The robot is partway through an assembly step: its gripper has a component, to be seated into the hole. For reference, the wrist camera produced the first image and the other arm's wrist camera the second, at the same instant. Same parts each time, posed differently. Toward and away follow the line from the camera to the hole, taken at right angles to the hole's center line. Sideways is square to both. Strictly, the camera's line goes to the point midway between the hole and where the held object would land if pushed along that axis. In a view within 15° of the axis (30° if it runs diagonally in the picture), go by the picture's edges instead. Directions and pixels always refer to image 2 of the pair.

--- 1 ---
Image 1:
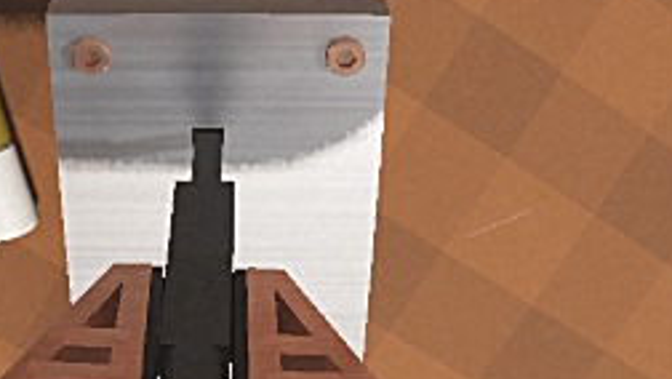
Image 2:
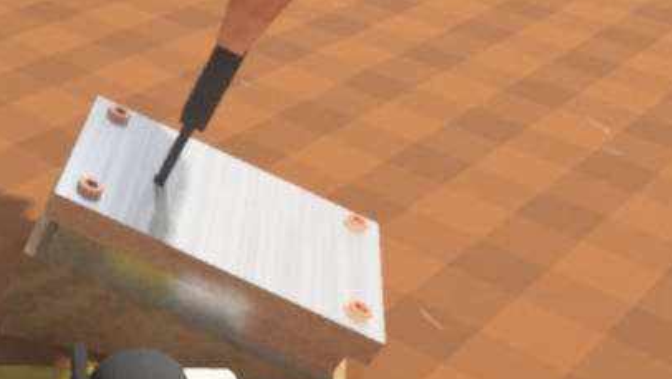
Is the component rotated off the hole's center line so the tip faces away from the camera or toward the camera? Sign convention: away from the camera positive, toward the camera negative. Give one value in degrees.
1
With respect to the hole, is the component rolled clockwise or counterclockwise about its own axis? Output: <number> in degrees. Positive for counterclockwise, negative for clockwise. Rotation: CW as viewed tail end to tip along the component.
0
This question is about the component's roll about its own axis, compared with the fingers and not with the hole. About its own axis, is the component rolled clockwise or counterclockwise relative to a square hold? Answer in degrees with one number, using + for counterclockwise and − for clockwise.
3
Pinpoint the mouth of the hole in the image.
(159, 180)
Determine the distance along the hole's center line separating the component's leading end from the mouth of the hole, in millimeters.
0

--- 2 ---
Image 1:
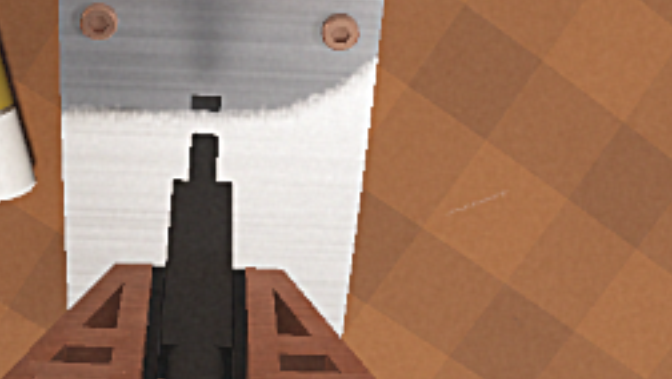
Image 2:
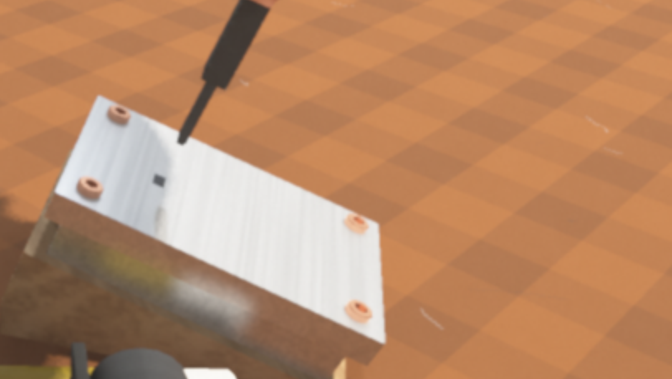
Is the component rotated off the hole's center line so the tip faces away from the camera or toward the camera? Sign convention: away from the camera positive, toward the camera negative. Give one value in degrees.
0
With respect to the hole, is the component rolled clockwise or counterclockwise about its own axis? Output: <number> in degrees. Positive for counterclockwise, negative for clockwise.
0
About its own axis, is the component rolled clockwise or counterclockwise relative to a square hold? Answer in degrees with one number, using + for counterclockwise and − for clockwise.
0
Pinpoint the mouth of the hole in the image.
(159, 180)
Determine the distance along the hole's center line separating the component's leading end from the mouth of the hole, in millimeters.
9

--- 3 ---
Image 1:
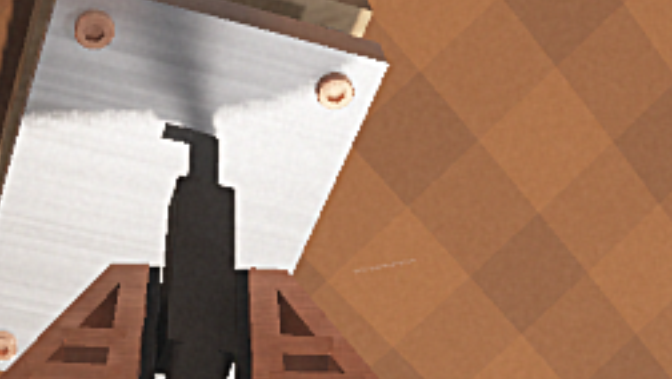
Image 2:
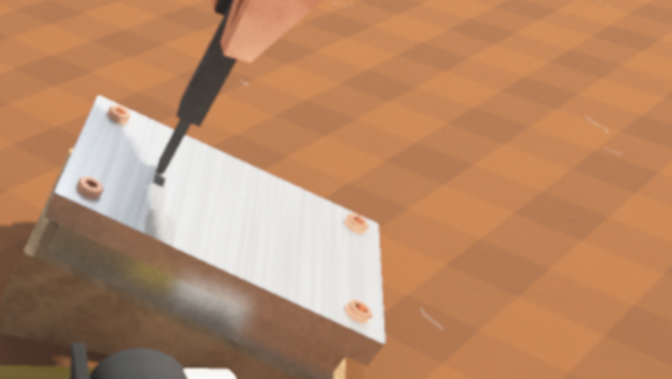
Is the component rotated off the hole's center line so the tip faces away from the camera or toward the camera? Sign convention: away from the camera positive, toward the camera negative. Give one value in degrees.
6
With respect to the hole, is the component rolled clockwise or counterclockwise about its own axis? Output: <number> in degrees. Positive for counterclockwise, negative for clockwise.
2
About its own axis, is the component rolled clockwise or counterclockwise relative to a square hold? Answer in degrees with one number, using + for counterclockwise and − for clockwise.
-14
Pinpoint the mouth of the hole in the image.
(159, 180)
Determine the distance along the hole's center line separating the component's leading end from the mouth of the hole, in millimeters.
0

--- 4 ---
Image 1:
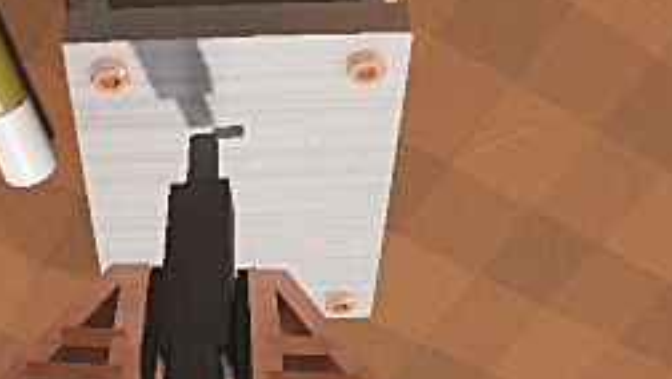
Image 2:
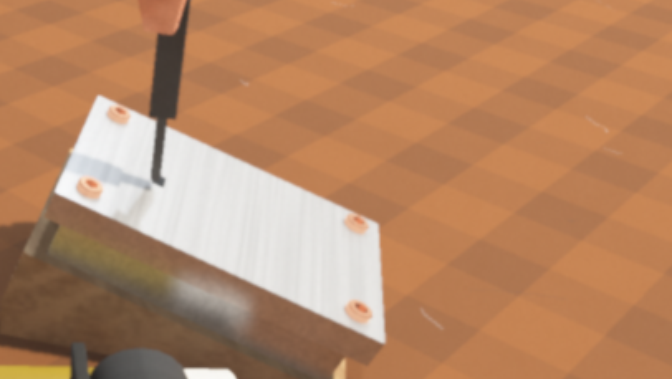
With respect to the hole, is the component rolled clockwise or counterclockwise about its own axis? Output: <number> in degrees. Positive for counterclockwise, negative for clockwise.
7
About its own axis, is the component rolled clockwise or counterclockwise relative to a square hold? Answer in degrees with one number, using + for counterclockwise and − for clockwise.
10
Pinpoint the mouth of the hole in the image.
(159, 180)
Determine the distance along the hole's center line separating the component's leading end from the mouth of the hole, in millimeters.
2
